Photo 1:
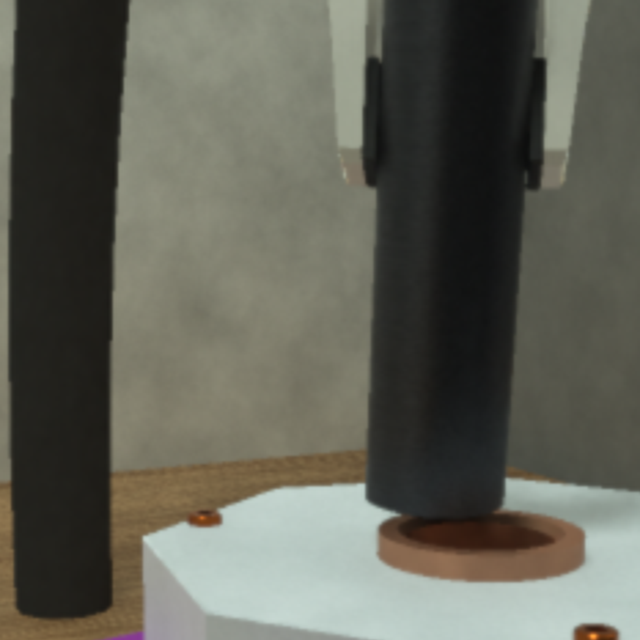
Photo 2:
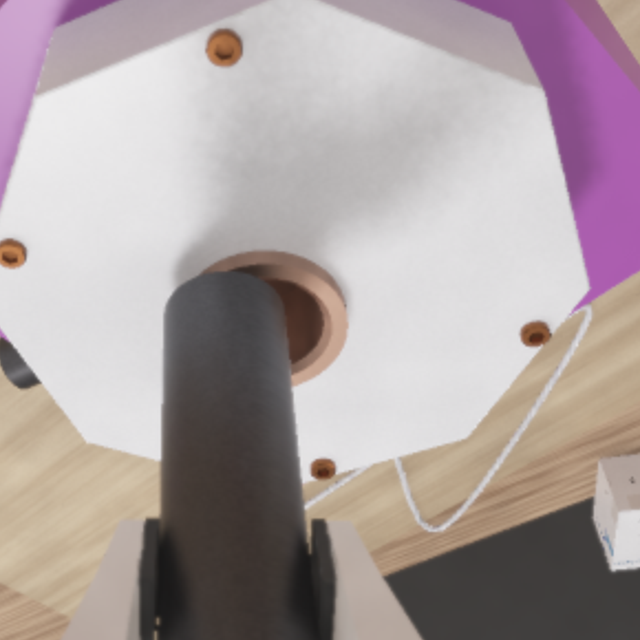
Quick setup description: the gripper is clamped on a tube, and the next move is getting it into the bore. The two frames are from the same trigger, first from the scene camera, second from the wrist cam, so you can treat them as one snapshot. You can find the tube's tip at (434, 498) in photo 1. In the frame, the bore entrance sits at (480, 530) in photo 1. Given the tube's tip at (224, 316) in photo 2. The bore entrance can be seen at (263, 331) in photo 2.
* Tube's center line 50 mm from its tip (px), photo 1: (451, 182)
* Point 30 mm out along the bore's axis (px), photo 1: (488, 340)
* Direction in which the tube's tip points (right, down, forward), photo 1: [-0.03, 0.95, 0.31]
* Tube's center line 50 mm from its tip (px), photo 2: (233, 542)
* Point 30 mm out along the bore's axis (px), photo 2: (269, 446)
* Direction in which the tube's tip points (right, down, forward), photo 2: [-0.03, -0.71, 0.70]
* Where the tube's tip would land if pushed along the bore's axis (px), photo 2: (224, 304)
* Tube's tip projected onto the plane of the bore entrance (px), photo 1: (433, 519)

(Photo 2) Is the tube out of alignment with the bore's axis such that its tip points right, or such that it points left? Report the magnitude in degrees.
Left, 1°

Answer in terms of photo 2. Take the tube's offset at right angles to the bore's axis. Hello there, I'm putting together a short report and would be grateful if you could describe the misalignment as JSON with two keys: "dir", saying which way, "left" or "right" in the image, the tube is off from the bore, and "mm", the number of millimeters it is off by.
{"dir": "left", "mm": 7.4}

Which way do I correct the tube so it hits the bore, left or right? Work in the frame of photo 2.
right

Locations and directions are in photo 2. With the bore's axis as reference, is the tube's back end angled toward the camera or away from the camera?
Away

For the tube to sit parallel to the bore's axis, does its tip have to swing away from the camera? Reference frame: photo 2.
Yes

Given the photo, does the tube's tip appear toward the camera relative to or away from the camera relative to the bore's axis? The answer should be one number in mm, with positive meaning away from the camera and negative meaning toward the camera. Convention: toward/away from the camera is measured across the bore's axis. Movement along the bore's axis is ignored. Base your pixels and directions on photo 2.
-7.0

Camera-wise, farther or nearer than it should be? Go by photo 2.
Nearer

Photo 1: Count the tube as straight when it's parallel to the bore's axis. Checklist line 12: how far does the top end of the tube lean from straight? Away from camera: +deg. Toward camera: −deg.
-3°

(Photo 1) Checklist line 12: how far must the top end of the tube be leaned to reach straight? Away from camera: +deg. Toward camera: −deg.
3°
